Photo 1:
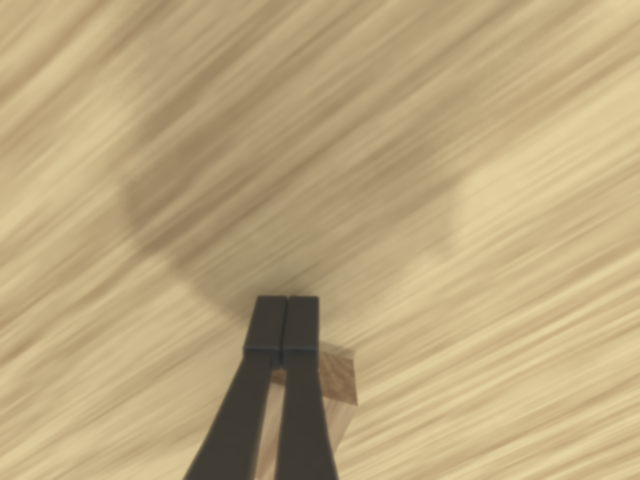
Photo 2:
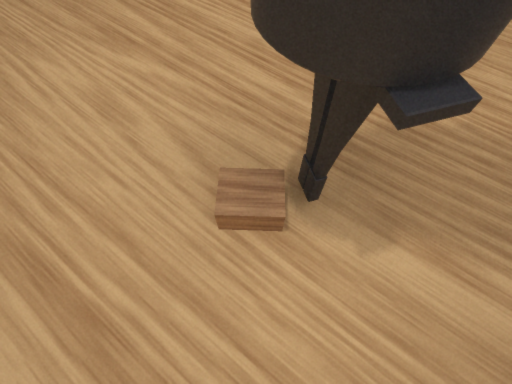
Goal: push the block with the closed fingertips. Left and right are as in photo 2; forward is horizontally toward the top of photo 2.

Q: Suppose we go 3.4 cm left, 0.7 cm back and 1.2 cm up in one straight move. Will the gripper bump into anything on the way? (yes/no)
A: yes
